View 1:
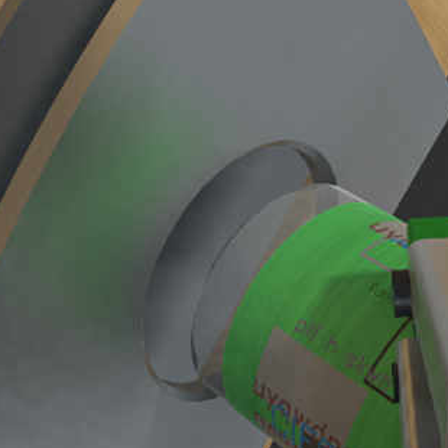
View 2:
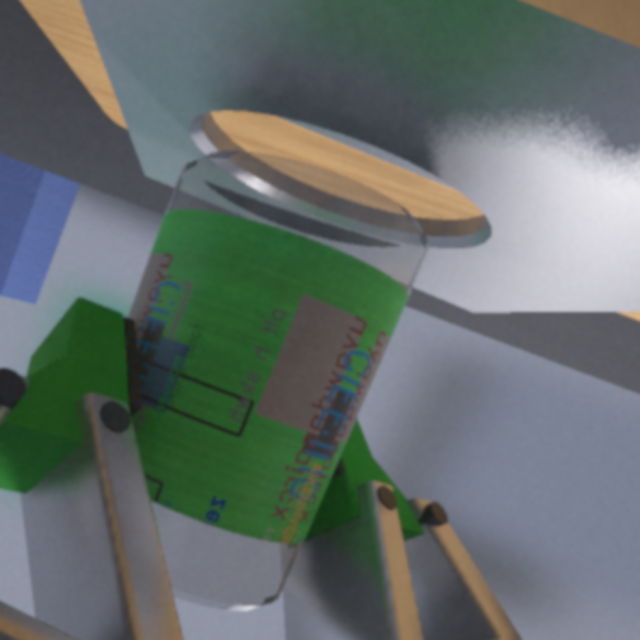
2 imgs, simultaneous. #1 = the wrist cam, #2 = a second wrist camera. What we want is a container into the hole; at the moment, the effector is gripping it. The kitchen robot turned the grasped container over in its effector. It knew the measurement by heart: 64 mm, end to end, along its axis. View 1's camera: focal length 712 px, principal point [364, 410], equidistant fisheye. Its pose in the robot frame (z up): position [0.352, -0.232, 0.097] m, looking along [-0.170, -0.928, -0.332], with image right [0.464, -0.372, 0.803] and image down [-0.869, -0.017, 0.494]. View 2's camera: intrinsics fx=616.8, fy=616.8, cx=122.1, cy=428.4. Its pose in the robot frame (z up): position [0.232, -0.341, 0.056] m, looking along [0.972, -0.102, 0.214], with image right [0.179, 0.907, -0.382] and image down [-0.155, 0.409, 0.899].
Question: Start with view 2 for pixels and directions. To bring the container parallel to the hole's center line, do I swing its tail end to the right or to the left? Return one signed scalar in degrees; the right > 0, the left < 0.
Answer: -3.0
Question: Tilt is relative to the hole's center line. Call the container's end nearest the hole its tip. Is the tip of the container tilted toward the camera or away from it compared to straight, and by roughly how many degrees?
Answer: Away from the camera, 3.5°
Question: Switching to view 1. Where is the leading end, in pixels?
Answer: [275, 288]
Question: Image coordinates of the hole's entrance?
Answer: [250, 276]
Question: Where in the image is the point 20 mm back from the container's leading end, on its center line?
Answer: [361, 346]
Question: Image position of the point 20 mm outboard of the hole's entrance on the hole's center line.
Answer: [341, 327]
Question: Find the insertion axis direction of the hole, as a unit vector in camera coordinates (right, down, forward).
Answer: [-0.80, -0.49, 0.33]
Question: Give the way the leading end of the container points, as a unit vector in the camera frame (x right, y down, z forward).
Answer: [-0.75, -0.55, 0.37]
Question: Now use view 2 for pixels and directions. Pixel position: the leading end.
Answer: [303, 203]
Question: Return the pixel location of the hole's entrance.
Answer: [330, 187]
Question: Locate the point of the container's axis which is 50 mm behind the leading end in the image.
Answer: [193, 480]
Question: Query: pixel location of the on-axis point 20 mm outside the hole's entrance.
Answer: [277, 302]
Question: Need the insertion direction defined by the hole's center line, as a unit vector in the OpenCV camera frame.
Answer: [0.38, -0.90, -0.21]
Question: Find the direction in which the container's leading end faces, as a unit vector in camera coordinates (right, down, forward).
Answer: [0.34, -0.93, -0.15]
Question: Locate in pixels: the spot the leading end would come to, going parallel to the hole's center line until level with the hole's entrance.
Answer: [313, 180]
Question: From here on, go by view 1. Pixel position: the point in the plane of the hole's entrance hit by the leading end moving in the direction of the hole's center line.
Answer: [259, 279]
